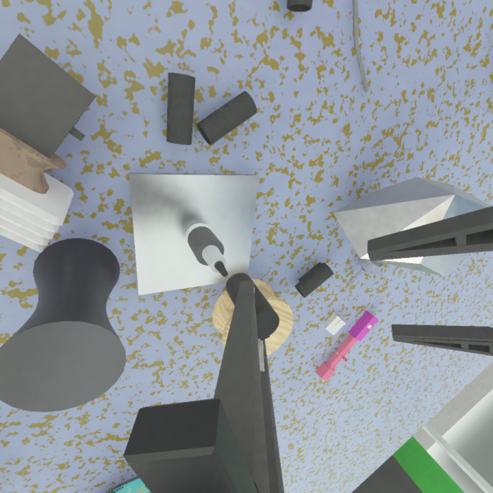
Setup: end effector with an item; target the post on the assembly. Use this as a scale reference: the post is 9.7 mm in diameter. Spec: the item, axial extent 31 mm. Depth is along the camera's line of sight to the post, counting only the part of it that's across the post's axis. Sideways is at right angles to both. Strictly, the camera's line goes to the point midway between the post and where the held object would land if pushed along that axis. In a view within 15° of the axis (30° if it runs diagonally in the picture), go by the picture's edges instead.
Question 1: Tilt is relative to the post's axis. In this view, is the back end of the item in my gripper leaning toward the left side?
Yes

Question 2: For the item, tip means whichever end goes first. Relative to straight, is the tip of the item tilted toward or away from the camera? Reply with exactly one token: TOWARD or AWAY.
AWAY

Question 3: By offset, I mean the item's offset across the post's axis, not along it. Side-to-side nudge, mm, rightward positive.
-2.4 mm

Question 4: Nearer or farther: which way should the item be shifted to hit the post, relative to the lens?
Nearer

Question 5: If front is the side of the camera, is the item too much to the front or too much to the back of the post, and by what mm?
Too much to the back, 3.0 mm.
